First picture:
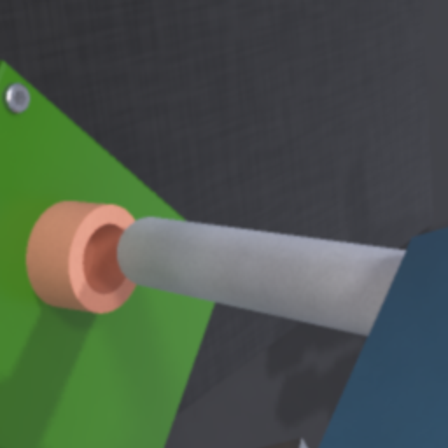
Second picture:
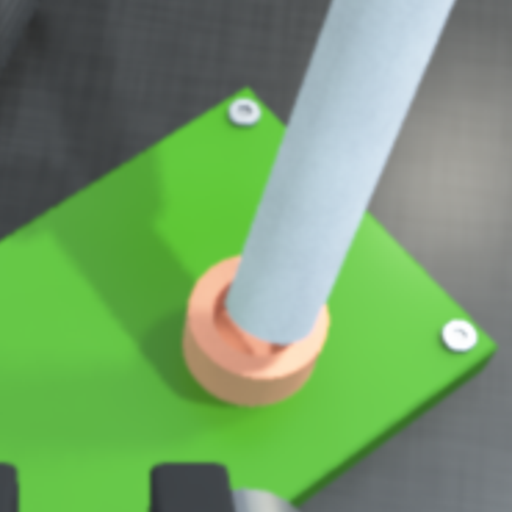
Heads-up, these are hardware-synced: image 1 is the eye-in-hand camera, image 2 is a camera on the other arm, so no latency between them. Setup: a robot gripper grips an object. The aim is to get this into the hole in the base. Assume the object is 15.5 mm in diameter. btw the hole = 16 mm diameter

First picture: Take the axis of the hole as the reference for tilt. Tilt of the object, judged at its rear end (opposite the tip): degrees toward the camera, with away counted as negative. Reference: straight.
22°
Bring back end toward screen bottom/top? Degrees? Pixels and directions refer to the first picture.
Toward screen top, 2°
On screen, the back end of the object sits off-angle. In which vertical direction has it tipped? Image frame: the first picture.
Down
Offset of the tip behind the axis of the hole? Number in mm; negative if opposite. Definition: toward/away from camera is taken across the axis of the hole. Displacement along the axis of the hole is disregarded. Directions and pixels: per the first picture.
3.0
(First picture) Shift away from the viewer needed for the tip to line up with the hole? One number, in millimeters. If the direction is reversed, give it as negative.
-3.0
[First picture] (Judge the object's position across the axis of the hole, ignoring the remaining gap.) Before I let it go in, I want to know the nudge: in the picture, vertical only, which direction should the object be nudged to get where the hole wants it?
Down
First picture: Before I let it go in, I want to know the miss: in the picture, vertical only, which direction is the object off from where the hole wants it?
Up
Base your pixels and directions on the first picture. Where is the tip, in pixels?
[149, 251]
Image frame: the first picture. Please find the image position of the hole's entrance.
[107, 259]
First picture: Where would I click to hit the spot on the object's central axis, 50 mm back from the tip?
[282, 275]
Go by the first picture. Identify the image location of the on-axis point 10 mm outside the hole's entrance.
[144, 263]
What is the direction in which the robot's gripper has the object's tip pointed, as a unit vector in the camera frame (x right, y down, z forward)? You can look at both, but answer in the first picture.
[-0.71, -0.09, 0.70]
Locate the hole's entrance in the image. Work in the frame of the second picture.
[258, 315]
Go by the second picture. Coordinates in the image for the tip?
[270, 311]
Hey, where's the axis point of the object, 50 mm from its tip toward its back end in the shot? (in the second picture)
[371, 54]
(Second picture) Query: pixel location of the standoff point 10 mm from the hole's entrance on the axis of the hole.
[266, 287]
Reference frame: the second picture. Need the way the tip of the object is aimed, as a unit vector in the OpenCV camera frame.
[-0.20, 0.70, 0.69]
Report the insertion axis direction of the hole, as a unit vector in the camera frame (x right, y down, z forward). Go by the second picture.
[-0.02, 0.42, 0.91]
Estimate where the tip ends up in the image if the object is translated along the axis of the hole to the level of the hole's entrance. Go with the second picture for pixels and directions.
[263, 335]
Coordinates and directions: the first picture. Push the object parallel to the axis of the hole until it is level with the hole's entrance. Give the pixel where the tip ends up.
[118, 248]
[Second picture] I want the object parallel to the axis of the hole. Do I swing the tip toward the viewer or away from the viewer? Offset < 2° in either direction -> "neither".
Away
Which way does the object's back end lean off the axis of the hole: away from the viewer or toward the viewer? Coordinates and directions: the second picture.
Away
